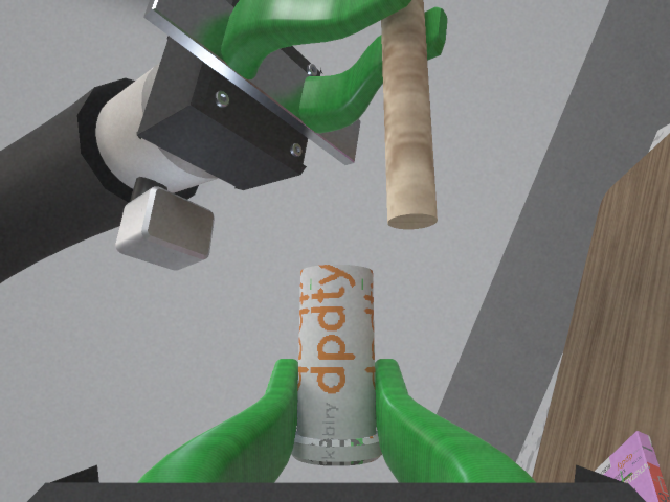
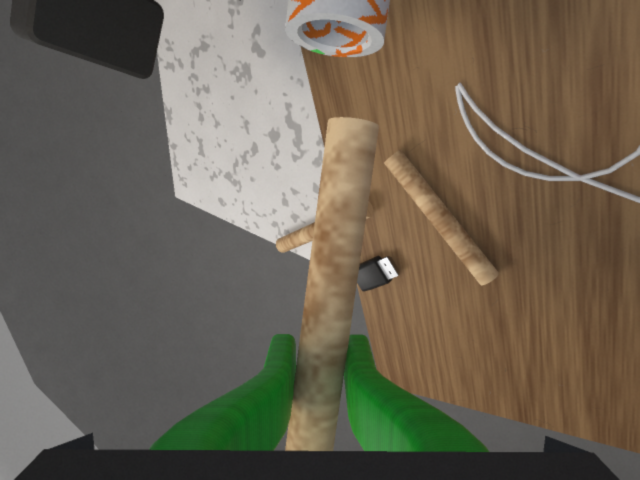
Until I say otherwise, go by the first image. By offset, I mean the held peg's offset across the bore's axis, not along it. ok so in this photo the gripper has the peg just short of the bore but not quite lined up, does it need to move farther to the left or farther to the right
farther to the left
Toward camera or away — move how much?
5.0 mm away from the camera.
